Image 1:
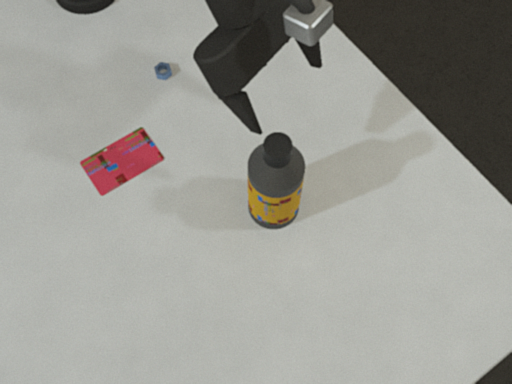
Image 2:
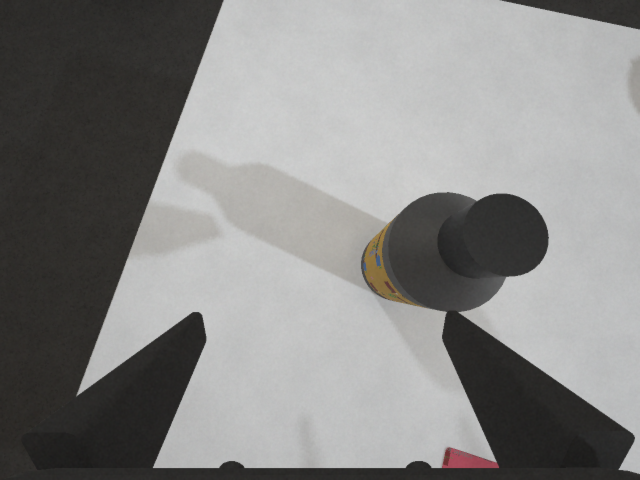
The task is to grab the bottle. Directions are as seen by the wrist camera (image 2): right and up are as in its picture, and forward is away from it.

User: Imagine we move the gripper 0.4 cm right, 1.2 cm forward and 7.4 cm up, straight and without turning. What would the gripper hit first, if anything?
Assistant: The bottle

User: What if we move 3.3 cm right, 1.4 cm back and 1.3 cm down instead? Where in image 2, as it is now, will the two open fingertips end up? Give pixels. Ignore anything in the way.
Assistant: (279, 375) and (553, 374)

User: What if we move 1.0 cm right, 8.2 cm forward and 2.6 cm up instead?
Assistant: (266, 253) and (406, 252)

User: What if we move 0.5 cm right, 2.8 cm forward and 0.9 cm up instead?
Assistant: (237, 291) and (429, 290)

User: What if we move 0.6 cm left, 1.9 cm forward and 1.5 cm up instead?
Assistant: (206, 281) and (412, 280)
